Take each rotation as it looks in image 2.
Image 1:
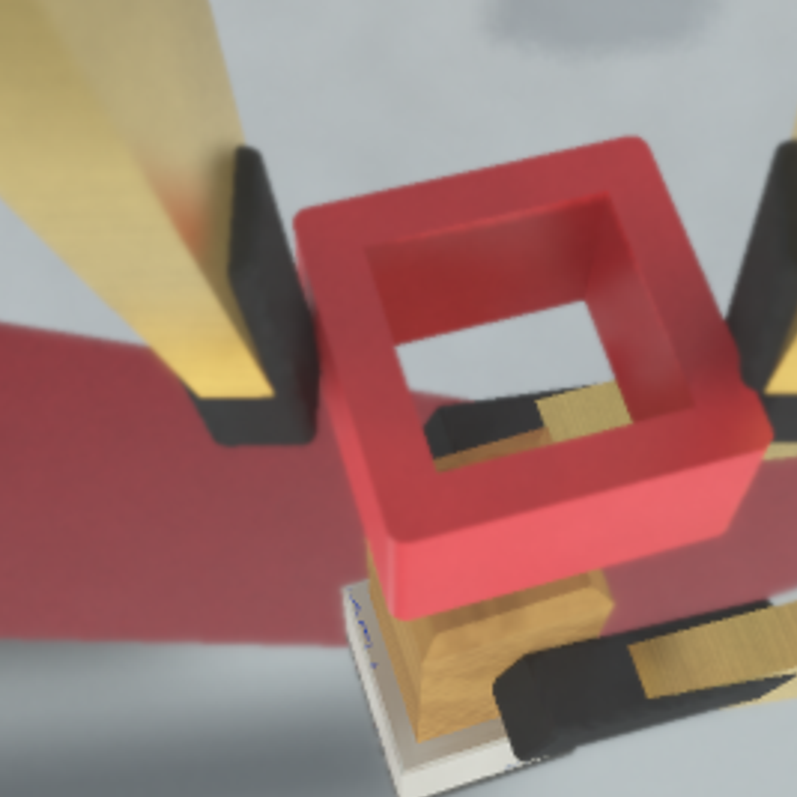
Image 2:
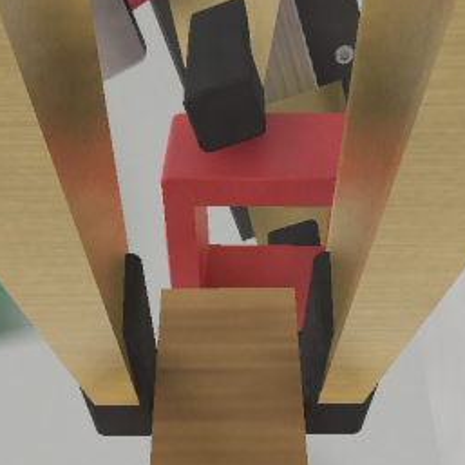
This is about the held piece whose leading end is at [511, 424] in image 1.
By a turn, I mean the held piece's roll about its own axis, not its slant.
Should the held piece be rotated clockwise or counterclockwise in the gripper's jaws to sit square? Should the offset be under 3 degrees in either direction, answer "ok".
Counterclockwise
